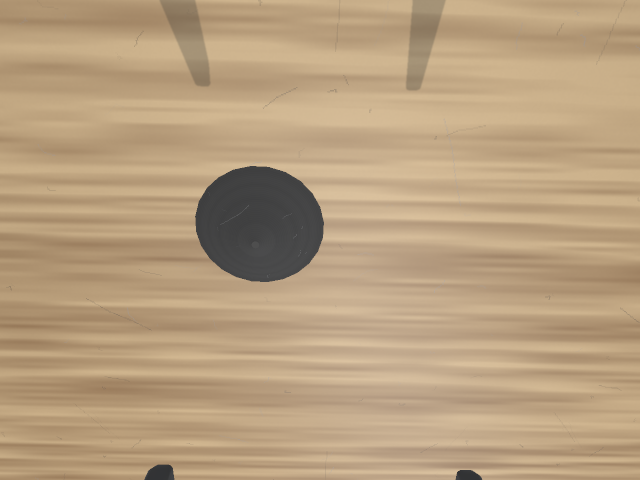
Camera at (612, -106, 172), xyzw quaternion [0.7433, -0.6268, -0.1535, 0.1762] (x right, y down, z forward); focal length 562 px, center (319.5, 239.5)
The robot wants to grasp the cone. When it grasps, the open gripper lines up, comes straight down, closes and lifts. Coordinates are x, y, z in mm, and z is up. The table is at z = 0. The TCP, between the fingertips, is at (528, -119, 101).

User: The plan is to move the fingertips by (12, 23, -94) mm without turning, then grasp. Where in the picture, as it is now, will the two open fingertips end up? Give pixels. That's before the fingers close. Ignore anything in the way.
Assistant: (172, 195) and (333, 198)

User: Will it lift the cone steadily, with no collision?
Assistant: No

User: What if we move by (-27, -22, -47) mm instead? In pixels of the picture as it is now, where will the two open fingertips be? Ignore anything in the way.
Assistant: (288, 413) and (470, 416)

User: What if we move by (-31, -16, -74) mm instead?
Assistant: (273, 359) and (430, 362)
